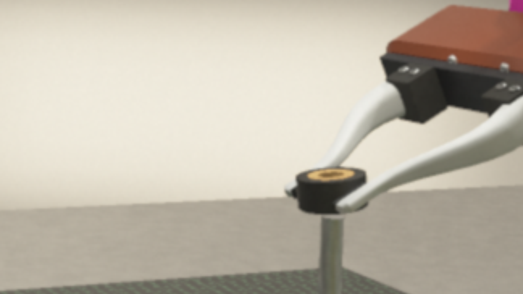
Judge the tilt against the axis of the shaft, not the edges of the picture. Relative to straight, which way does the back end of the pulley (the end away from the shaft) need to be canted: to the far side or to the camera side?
Far side
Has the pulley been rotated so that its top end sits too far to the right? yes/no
no
